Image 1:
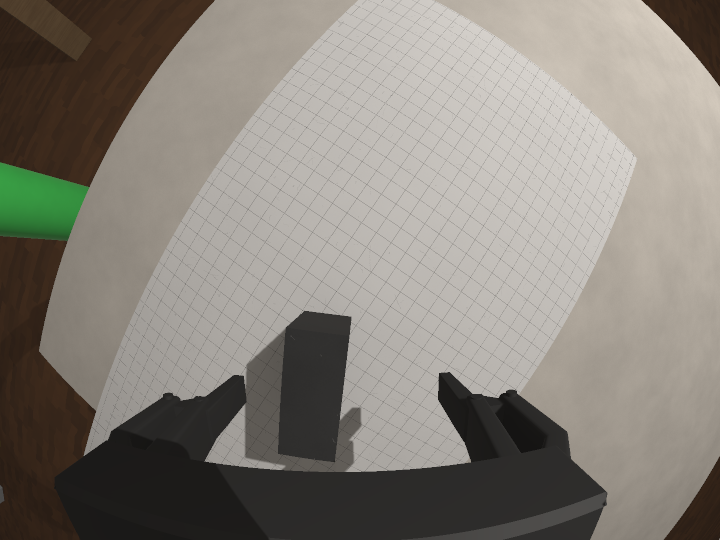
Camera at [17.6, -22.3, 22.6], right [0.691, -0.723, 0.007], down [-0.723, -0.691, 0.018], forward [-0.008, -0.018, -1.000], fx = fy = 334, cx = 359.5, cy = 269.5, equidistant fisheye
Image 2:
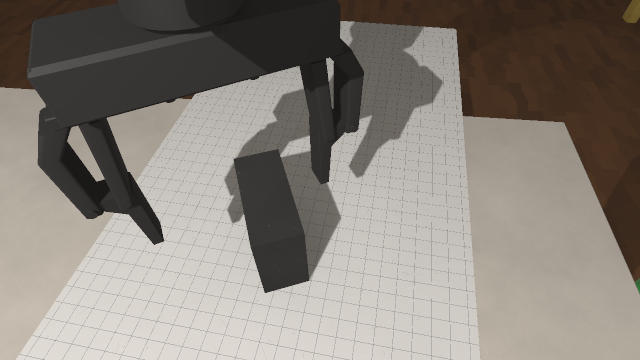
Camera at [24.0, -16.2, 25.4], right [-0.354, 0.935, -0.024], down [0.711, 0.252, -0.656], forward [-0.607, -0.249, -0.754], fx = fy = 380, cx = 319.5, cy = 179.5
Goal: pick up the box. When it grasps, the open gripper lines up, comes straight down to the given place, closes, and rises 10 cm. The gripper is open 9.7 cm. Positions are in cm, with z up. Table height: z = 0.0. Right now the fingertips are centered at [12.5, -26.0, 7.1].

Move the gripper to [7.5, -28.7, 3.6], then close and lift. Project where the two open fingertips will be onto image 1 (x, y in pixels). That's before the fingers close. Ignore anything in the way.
[248, 444] and [396, 446]

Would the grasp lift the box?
No.

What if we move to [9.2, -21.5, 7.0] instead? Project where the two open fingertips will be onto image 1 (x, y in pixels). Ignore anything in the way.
[155, 366] and [326, 374]

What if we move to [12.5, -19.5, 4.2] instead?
[186, 295] and [345, 293]

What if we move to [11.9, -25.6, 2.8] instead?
[256, 368] and [411, 366]

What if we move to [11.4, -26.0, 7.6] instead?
[229, 405] and [424, 405]
